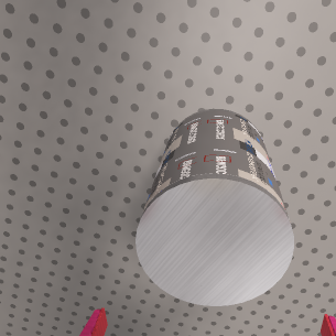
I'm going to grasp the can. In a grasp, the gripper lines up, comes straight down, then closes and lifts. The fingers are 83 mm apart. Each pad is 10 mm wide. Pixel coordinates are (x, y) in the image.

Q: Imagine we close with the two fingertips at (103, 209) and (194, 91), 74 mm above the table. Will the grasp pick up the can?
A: No
